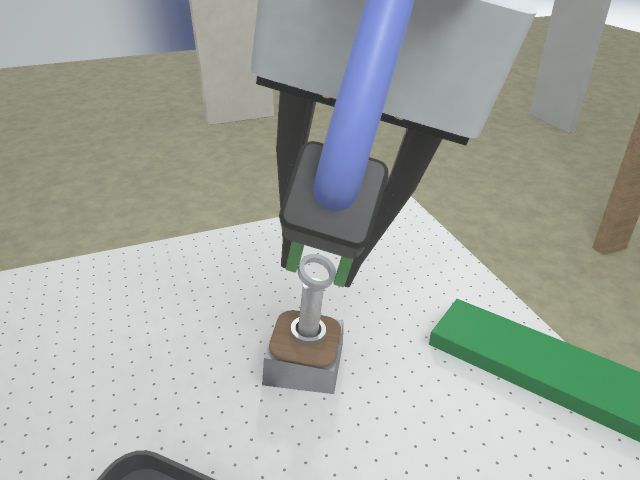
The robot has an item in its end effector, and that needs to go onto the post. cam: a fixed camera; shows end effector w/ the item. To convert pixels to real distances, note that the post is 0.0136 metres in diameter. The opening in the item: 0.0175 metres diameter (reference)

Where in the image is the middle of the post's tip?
(313, 284)
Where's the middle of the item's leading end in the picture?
(315, 273)
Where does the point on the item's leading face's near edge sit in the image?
(312, 288)
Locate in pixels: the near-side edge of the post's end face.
(312, 291)
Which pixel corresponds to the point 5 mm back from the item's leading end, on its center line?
(317, 269)
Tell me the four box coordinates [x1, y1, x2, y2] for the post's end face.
[302, 277, 324, 291]
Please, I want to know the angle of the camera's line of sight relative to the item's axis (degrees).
39°
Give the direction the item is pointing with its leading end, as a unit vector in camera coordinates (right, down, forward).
[-0.29, 0.62, 0.73]
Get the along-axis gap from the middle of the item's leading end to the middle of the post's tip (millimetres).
6.1 mm
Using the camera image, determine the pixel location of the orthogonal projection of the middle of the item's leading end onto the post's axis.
(314, 277)
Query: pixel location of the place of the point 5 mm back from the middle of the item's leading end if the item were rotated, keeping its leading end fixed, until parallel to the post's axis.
(316, 267)
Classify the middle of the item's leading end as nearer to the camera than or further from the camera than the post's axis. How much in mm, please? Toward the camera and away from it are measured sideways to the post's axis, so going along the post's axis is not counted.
Further, 3.3 mm
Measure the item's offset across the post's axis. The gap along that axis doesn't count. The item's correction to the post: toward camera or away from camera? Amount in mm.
Toward camera, 3.3 mm.
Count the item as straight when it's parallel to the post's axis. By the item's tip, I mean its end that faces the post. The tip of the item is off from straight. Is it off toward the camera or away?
away
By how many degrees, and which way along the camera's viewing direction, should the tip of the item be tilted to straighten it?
14° toward the camera
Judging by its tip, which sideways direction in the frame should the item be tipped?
Right
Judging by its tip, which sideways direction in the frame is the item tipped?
Left
